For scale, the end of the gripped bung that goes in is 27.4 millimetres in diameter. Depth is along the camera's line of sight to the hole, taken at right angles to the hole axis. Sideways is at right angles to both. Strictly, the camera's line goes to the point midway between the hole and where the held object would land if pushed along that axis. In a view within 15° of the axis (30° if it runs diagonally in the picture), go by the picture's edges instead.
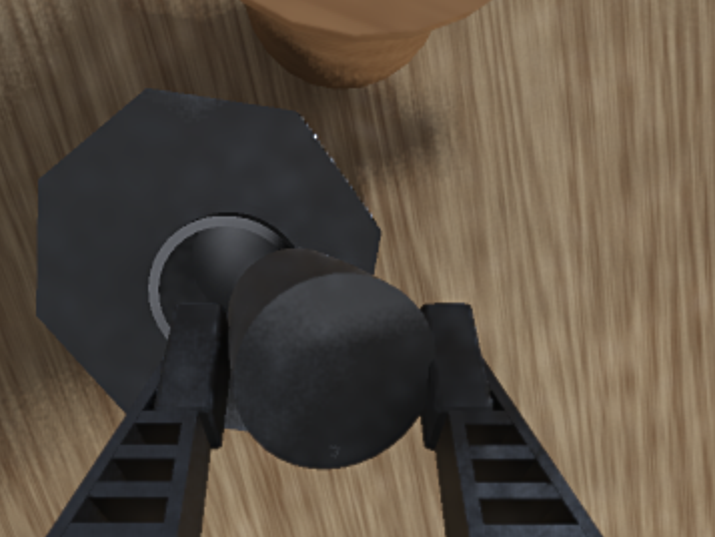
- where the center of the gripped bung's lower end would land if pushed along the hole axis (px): [296, 298]
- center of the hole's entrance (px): [227, 295]
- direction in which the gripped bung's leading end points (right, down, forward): [-0.23, -0.27, 0.94]
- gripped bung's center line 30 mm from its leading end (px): [337, 374]
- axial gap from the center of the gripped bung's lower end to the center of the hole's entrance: 0.98 cm
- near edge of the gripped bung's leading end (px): [316, 251]
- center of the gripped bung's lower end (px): [294, 312]
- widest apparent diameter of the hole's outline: 140 px
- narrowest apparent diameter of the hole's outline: 131 px
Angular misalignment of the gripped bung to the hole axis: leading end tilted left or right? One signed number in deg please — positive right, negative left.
-13
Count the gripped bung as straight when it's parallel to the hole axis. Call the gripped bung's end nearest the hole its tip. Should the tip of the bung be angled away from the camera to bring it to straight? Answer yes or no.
no
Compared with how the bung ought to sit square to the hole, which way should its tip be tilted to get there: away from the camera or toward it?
Toward it
